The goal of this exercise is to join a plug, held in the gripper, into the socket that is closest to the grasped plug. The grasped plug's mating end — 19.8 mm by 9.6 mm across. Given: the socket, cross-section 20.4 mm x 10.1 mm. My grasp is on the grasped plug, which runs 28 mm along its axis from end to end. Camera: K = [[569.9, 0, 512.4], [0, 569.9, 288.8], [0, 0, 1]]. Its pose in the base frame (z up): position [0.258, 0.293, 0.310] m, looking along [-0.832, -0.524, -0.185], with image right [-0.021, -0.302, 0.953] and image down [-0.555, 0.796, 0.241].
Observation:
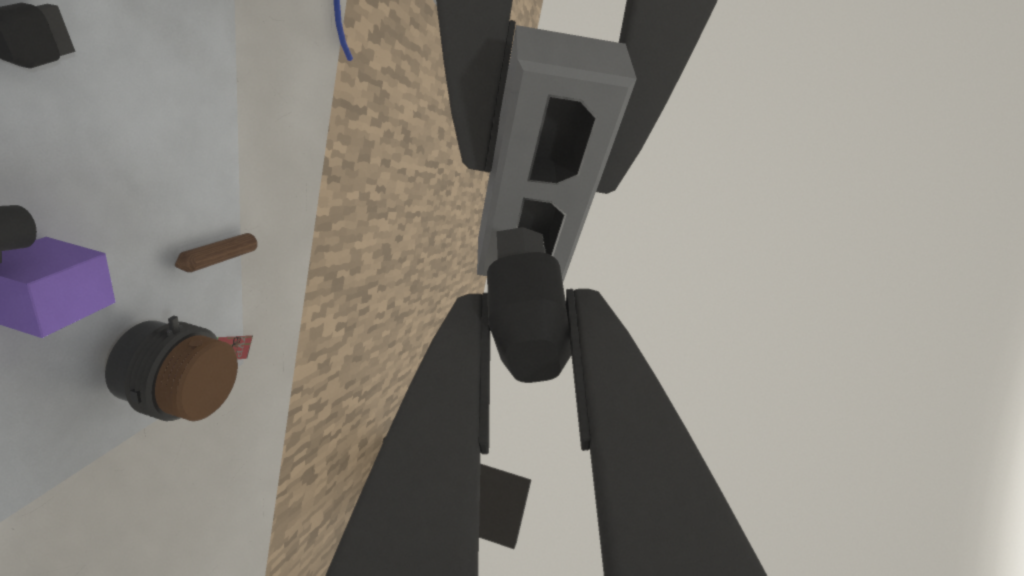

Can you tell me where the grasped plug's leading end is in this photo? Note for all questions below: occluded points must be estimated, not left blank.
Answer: (525, 258)

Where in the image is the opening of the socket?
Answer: (537, 234)

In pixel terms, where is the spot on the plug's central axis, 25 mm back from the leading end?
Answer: (532, 348)

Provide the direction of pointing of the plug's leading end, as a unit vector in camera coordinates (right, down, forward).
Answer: [-0.05, -0.76, 0.65]

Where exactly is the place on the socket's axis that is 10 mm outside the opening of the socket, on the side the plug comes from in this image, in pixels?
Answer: (539, 263)

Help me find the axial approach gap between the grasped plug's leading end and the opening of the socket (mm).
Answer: 10 mm

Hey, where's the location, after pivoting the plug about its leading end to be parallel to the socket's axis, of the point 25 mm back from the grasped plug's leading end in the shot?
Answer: (529, 346)

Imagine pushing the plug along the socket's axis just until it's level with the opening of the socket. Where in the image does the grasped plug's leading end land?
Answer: (524, 228)

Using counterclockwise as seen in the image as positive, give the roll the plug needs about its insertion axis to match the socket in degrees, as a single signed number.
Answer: -19.9

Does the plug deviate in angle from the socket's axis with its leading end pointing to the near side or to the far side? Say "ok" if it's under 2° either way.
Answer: ok

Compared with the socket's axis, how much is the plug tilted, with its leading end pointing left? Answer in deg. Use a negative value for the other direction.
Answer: 1.6

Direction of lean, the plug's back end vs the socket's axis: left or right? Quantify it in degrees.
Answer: right, 1.6°

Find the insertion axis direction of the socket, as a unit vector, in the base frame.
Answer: [-0.14, -0.94, -0.32]

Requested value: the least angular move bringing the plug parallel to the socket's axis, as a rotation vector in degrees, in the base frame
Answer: [-2, 1, -1]

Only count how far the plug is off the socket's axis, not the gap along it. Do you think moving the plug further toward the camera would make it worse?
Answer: Yes

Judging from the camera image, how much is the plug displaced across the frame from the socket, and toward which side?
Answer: 3 mm toward the left

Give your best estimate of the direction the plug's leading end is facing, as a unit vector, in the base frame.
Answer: [-0.12, -0.93, -0.35]

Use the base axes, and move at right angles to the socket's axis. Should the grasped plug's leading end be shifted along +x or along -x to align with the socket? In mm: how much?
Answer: -x, 2 mm

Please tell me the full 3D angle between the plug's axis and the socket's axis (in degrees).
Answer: 2.0°
